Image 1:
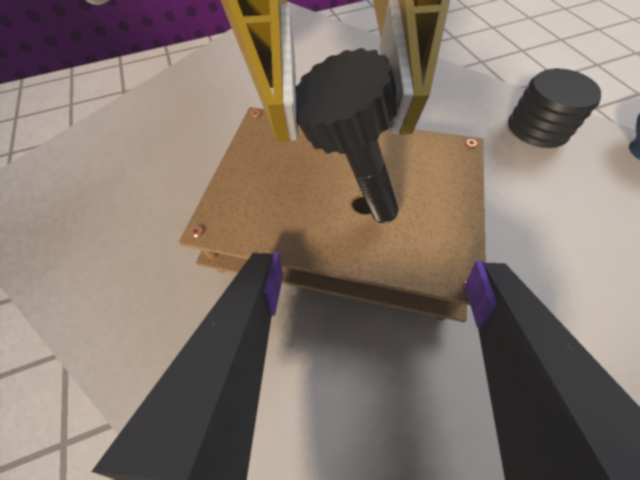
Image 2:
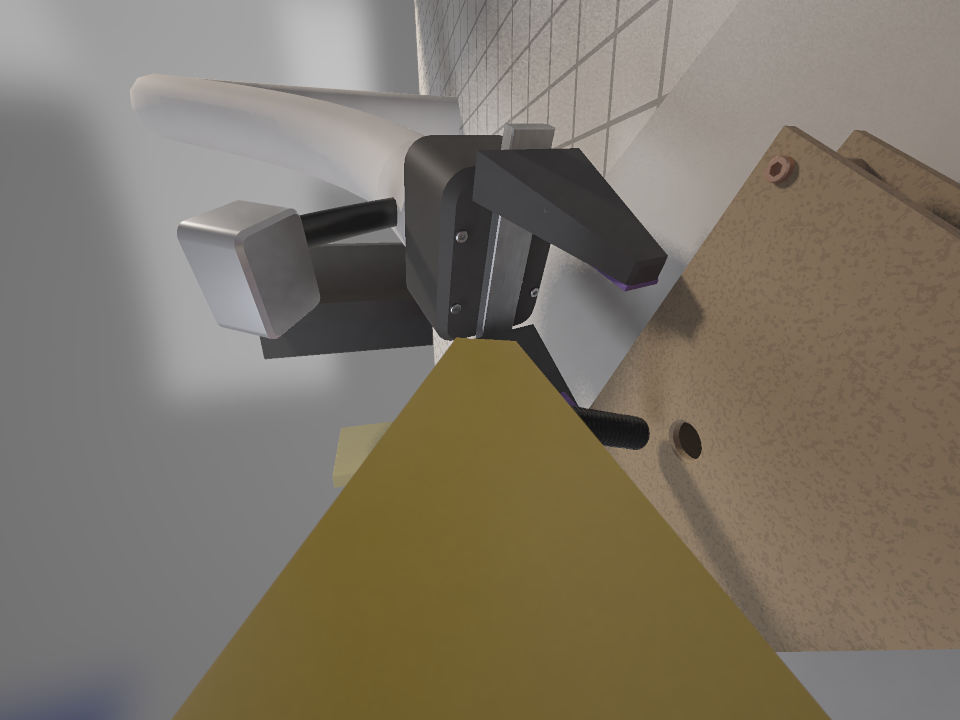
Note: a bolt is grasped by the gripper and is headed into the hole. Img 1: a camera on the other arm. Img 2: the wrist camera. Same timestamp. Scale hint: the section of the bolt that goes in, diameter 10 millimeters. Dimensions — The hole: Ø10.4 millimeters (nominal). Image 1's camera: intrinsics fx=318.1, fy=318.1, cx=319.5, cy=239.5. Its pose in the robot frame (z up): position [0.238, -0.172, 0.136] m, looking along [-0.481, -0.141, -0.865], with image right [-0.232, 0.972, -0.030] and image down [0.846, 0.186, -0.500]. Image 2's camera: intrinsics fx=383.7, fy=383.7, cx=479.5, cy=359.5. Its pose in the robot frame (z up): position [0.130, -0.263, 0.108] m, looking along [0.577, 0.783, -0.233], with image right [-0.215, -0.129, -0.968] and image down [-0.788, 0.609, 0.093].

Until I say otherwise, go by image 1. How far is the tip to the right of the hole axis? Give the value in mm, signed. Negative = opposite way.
8

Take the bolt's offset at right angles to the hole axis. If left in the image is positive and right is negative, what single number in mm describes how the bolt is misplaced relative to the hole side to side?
-8 mm

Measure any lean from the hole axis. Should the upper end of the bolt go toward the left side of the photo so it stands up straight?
No

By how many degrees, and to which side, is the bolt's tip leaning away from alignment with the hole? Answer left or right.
18.5 degrees, right

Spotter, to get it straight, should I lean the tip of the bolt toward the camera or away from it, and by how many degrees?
Toward the camera, 6.2°

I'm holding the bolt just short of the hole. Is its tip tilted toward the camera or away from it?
Away from the camera.

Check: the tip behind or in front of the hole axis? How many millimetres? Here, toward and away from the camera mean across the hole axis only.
8 mm in front

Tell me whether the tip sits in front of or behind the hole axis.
in front
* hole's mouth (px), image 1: (364, 202)
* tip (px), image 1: (385, 212)
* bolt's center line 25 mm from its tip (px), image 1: (369, 169)
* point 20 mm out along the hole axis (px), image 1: (370, 167)
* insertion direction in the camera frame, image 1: [0.03, 0.50, 0.87]
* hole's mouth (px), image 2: (684, 441)
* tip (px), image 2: (636, 433)
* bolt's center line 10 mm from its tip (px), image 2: (611, 429)
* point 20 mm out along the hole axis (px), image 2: (619, 452)
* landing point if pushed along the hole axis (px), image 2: (655, 430)
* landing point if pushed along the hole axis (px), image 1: (382, 222)

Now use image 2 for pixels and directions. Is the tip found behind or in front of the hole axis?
behind

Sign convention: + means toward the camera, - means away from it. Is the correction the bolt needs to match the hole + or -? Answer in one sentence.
The correction is +.
